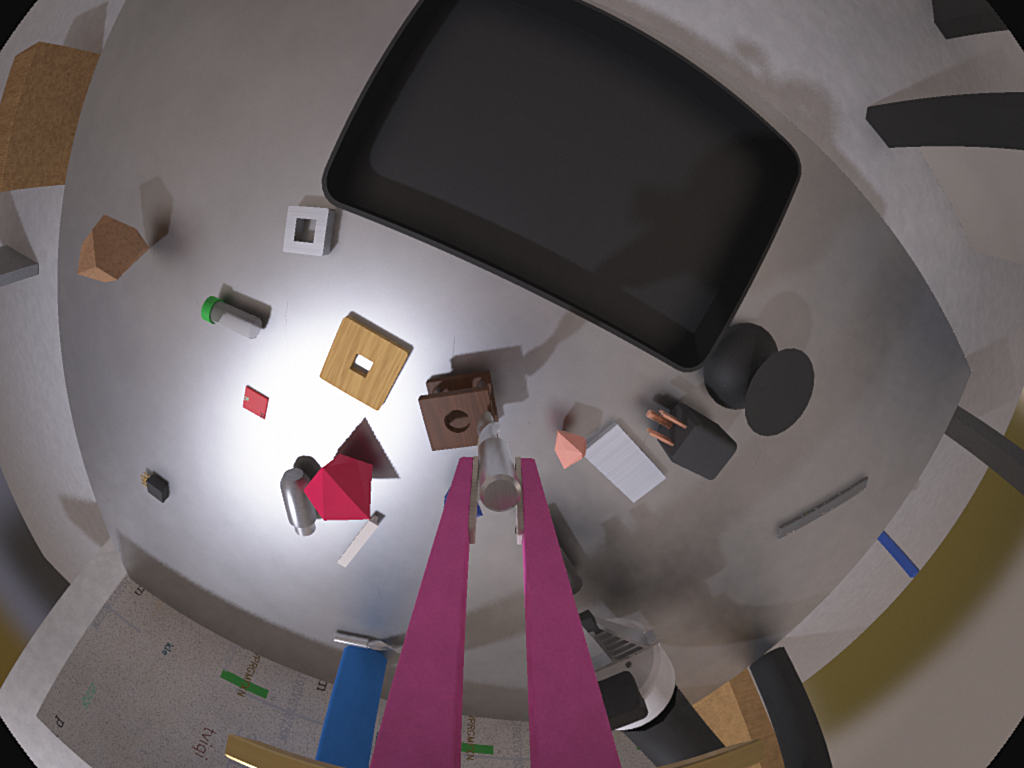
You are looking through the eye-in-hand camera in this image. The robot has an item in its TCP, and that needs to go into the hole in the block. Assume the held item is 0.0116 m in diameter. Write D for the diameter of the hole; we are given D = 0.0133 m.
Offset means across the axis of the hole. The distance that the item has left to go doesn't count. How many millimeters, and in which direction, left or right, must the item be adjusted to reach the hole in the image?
15.5 mm, left
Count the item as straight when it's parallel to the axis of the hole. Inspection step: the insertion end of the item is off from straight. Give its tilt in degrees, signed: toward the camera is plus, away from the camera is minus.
-15°
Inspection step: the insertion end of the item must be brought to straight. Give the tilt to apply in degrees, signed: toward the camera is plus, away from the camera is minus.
15°
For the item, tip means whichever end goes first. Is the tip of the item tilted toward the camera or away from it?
away
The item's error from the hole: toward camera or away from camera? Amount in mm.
Toward camera, 4.8 mm.
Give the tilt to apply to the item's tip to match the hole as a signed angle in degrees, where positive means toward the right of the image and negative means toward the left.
+2°
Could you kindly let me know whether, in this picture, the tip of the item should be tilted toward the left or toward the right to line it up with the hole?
The tip should be tilted toward the right.
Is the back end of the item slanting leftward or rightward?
It slants rightward.
